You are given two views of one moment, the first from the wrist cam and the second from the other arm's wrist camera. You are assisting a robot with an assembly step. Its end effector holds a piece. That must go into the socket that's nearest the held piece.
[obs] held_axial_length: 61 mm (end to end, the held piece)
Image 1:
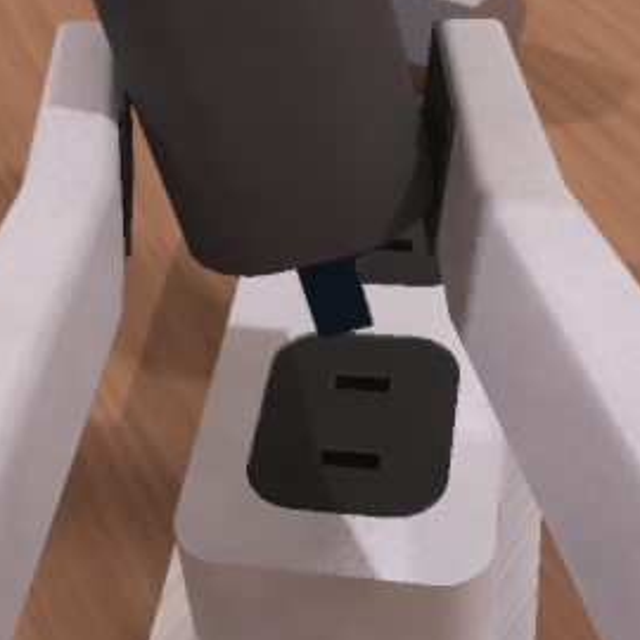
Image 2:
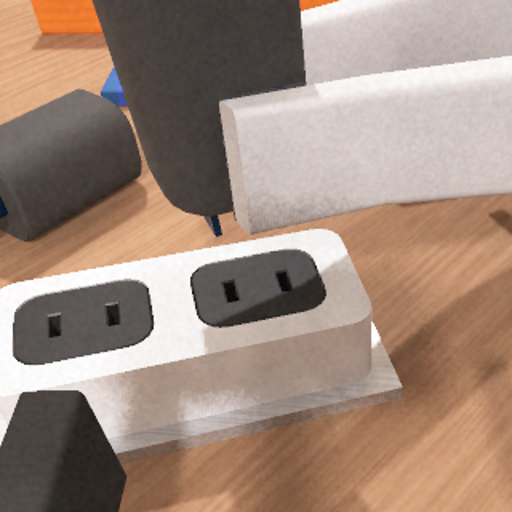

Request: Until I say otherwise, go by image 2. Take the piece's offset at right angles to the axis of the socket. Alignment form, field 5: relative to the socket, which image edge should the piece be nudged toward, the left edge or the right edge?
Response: Right edge
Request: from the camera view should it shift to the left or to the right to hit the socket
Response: to the right
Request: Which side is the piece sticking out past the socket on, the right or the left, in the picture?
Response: left
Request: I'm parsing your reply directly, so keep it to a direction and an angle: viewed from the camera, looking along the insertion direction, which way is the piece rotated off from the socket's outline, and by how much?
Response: counterclockwise 12°
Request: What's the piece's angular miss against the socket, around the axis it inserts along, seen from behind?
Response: 12 degrees counterclockwise
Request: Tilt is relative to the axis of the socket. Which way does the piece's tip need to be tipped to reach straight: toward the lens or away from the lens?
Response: Toward the lens, by 11°.
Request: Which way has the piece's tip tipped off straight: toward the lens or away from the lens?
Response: Away from the lens, by 11°.
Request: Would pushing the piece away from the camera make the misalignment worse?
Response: No
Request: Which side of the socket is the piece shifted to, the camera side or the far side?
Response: The camera side, 0.7 mm.
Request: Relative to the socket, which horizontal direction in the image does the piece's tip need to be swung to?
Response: Left
